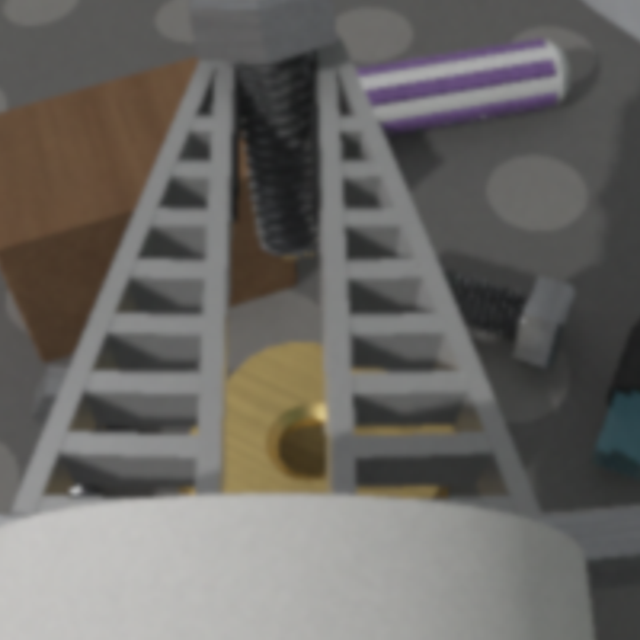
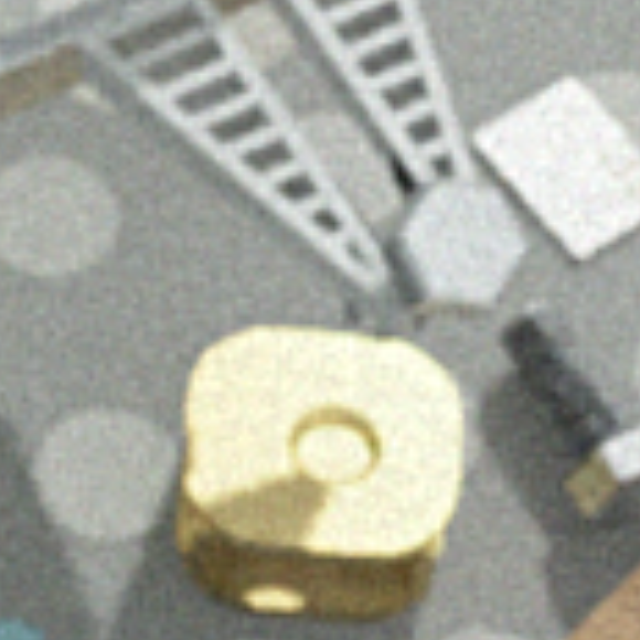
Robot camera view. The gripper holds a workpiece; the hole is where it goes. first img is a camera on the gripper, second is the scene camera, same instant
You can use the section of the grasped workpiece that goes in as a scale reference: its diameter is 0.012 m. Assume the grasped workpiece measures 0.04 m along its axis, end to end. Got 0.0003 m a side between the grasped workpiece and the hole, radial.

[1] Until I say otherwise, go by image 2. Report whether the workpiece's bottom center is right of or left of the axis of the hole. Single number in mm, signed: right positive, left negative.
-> 2.2
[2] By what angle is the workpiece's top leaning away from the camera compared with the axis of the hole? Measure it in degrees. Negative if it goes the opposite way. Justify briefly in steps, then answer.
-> Bottom at [376, 309]
30 mm back along its center line: [441, 258]
If it were straight, that would be at [397, 204]
The difference has a component of 37.7 px toward the camera
At about 5.58 px/mm, that's 37.7 / 5.58 = 6.8 mm
Its top leans asin(6.8 / 30) = 13° that way, so its bottom points away from the camera
So: -13
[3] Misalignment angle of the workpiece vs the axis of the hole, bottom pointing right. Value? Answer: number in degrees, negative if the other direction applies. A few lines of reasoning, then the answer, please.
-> Bottom at [376, 309]
30 mm back along its center line: [441, 258]
If it were straight, that would be at [397, 204]
The difference has a component of 53.3 px right
At about 6.71 px/mm, that's 53.3 / 6.71 = 7.9 mm
Its top leans asin(7.9 / 30) = 15° that way, so its bottom points left
So: -15
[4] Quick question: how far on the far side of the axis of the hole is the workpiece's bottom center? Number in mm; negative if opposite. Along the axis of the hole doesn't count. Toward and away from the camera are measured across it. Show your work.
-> Image 2: bottom at [376, 309], hole at [335, 444]
Image 1: bottom at [298, 237], hole at [310, 441]
Let g be the gap along the axis, d the offset away from image 2's camera, and s the offset to the right in image 2
s ≈ 2.2 mm
In image 2 it looks 22.1 mm out along the axis: 0.5 g + 0.87 d = 22.1
In image 1 it looks 30.1 mm out along the axis: 0.48 g - 0.63 d + 0.61 s = 30.1
Solving: g = 53.2 mm, d = -5.1 mm
So: -5.1
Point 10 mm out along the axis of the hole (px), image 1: [307, 415]
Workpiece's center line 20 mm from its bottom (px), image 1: [279, 115]
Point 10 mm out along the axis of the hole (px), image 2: [341, 415]
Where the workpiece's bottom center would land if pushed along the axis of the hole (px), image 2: [343, 472]
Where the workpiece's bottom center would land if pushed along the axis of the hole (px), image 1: [317, 416]
